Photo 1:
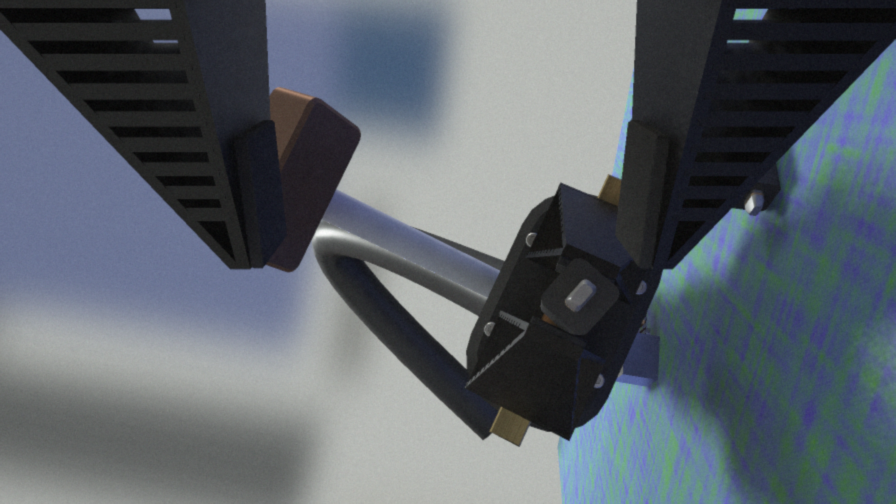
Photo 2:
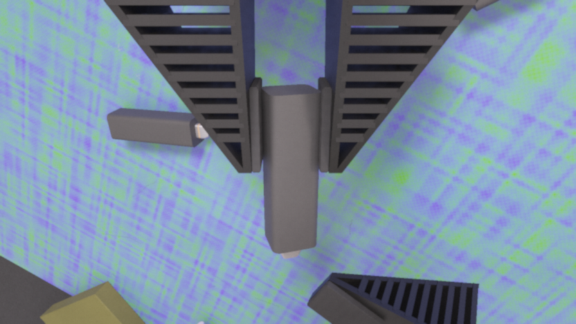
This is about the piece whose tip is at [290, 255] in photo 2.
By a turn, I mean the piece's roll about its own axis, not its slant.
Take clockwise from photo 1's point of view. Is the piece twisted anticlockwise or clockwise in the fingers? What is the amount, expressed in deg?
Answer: clockwise, 16.9°
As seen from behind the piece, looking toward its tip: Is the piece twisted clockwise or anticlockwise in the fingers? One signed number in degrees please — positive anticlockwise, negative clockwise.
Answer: 16.9
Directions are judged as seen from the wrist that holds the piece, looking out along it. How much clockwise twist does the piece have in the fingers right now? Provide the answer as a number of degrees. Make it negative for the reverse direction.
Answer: -16.9
